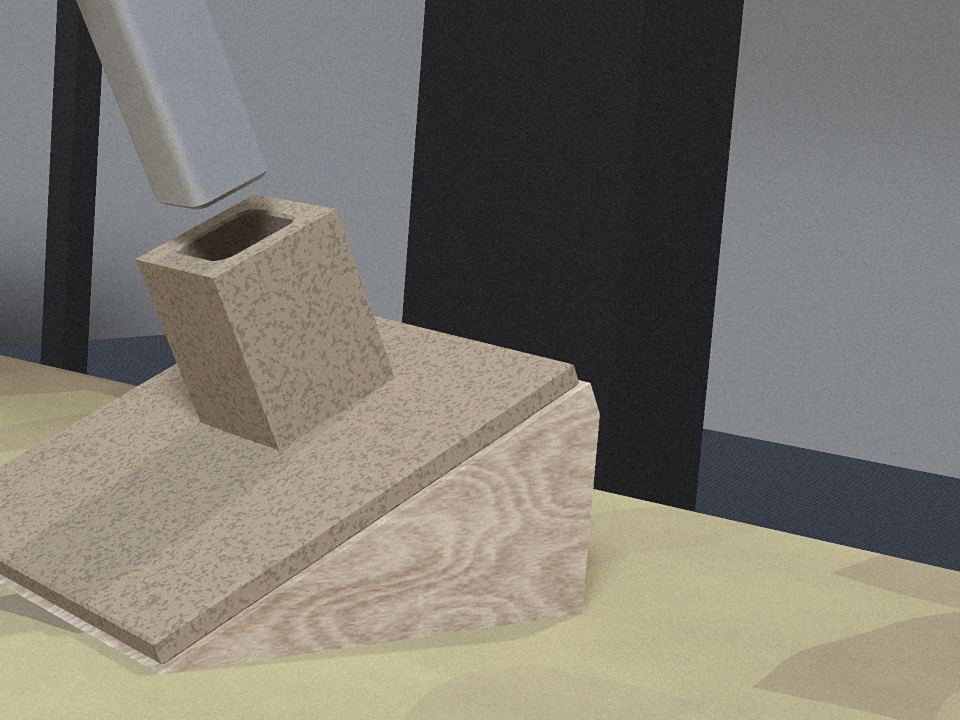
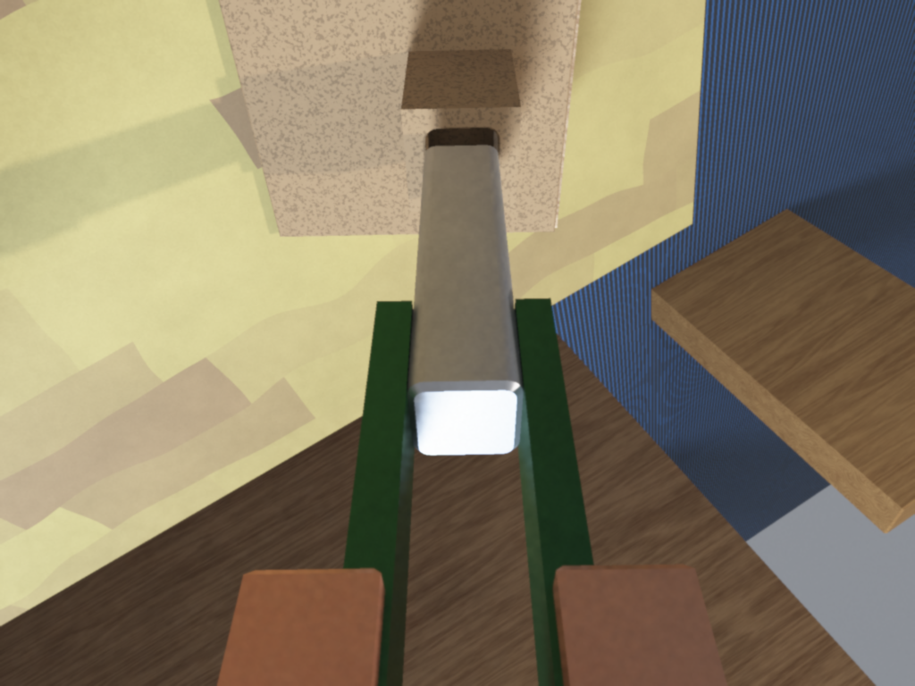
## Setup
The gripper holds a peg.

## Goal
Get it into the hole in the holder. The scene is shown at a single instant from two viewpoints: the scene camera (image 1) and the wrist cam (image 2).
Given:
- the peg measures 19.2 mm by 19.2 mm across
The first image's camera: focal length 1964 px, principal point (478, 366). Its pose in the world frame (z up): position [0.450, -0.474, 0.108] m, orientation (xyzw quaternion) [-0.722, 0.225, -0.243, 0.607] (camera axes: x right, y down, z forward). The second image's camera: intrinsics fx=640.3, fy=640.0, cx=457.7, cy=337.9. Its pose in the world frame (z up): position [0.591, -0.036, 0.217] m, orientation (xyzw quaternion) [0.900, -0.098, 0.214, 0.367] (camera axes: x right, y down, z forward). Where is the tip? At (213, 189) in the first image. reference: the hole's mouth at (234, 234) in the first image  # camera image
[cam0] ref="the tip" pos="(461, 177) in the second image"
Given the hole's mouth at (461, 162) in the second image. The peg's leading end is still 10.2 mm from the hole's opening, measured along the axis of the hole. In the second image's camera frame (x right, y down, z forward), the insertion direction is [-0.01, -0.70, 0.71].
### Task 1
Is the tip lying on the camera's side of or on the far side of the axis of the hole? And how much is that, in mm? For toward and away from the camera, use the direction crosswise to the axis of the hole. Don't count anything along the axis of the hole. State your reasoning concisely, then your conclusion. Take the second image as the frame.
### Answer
The second image: tip at (461, 177), hole at (461, 162)
The first image: tip at (213, 189), hole at (234, 234)
Let g be the gap along the axis, d the offset away from the second image's camera, and s the offset to the right in the second image
s ≈ -0.1 mm
In the second image it looks 3.8 mm out along the axis: 0.49 g + 0.87 d = 3.8
In the first image it looks 10.1 mm out along the axis: 0.95 g - 0.28 d + 0.14 s = 10.1
Solving: g = 10.2 mm, d = -1.4 mm
Final answer: 1.4 mm to the camera's side
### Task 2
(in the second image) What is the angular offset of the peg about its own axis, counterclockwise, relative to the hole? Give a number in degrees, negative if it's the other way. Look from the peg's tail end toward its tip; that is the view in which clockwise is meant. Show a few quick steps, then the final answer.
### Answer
Across its tip, its midline runs from (430, 177) to (493, 176)
Matched to the hole, that would run from (430, 177) to (493, 176)
So it's rolled about 0°
Final answer: 0
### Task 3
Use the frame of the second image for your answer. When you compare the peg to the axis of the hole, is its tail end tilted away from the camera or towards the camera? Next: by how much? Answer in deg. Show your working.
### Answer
If it were straight, the peg would be seen about 30° from end-on
It's seen about 29° from end-on
Its tail end leans 30 - 29 = 1° towards the camera, so its tip points away from the camera
Final answer: 1° towards
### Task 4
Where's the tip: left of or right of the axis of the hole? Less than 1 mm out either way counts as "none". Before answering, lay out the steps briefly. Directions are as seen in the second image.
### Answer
Tip at (461, 177), hole at (461, 162)
Gap along the axis ≈ 10.2 mm
Pushed straight in, it lands at (461, 158)
Its miss has a component of 0.5 px left
Scale that way ≈ 3.59 px/mm
Offset = 0.5 / 3.59 = 0.1 mm
Final answer: none
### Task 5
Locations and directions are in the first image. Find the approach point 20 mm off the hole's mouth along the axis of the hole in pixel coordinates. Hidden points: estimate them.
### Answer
(201, 145)
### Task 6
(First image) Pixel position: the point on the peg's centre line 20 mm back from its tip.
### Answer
(178, 99)
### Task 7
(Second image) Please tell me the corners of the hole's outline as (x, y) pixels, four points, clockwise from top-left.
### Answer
(424, 129), (498, 128), (496, 192), (428, 194)
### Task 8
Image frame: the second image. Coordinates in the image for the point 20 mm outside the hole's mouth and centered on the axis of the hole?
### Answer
(462, 201)
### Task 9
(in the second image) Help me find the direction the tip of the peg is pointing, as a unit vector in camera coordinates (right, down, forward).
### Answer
[0.00, -0.69, 0.73]
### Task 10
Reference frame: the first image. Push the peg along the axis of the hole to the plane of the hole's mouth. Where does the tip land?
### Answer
(230, 233)
